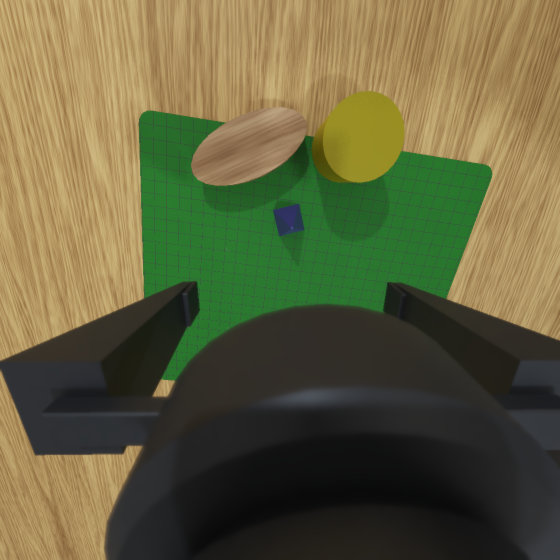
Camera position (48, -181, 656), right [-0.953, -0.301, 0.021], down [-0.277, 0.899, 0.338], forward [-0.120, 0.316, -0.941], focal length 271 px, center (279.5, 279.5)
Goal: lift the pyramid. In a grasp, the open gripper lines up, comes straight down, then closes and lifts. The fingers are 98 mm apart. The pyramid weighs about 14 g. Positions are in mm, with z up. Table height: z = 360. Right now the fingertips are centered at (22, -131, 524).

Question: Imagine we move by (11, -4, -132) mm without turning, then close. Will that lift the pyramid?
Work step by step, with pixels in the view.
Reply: Open fingertips: (223, 235) and (324, 236)
Their height above the table: 32 mm
Way in: clear.
The fingers overlap it by 15 mm from their tips.
Width at the pads: 11 mm
Once gripped, the pads press on it about 15° from head-on.
Weight: about 14 g
Center of mass: (289, 222), 4 mm horizontally from the middle of where it's gripped
The pads can hold that.
Answer: Yes.
